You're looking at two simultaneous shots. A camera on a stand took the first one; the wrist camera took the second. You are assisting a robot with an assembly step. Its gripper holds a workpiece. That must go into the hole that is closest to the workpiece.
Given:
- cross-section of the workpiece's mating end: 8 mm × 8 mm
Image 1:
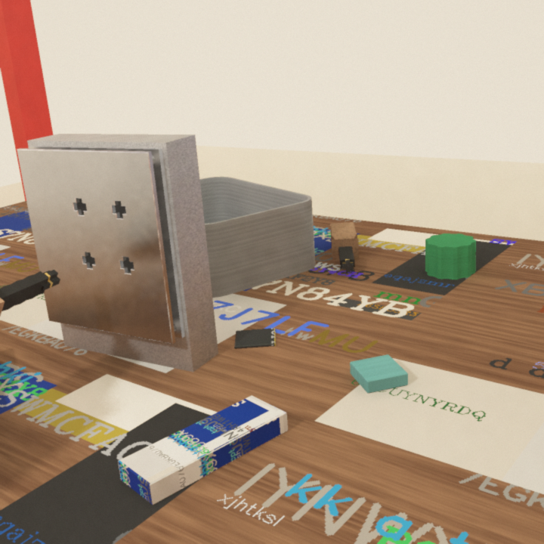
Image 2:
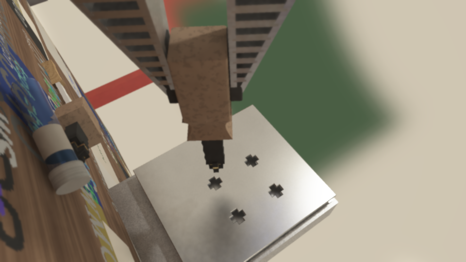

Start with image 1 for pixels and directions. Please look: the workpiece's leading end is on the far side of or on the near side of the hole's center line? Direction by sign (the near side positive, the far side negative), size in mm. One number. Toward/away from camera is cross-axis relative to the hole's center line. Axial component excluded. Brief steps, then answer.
Image 1: tip at [54, 276], hole at [88, 260]
Image 2: tip at [216, 166], hole at [214, 183]
Let g be the gap along the axis, d the offset away from image 1's camera, and s the offset downward in image 1
s ≈ 0.7 mm
In image 1 it looks 18.8 mm out along the axis: 0.74 g + 0.67 d = 18.8
In image 2 it looks 2.5 mm across the axis (right is positive): -0.71 d - 0.71 s = 2.5
Solving: g = 29.2 mm, d = -4.2 mm
Answer: +4.2

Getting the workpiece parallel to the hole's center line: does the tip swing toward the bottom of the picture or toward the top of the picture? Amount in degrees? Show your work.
Tip at [54, 276]
30 mm back along its center line: [8, 296]
If it were straight, that would be at [8, 296]
The difference has a component of 0.0 px toward the top of the picture
At about 2.11 px/mm, that's 0.0 / 2.11 = 0.0 mm
Its rear end leans asin(0.0 / 30) = 0° that way
Answer: 0°

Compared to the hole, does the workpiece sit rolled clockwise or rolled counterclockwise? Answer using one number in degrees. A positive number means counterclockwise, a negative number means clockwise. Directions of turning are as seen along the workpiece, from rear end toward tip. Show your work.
Across its tip, its midline runs from [49, 272] to [59, 281]
Matched to the hole, that would run from [49, 276] to [59, 277]
So it's rolled about 32° clockwise
Answer: -32

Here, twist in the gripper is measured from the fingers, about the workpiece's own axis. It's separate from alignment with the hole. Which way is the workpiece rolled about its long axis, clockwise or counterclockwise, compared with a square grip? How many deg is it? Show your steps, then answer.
Across its tip, its midline runs from [49, 272] to [59, 281]
Square in the fingers, that would run from [49, 272] to [59, 281]
So it's rolled about 0°
Answer: 0°
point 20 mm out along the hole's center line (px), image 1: [61, 272]
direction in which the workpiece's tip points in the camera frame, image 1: [0.49, -0.31, 0.81]
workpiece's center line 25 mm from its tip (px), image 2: [213, 144]
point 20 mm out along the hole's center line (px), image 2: [212, 169]
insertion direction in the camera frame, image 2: [0.02, 0.56, 0.83]
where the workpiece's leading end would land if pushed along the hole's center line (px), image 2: [219, 187]
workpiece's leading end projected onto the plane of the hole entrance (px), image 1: [93, 259]
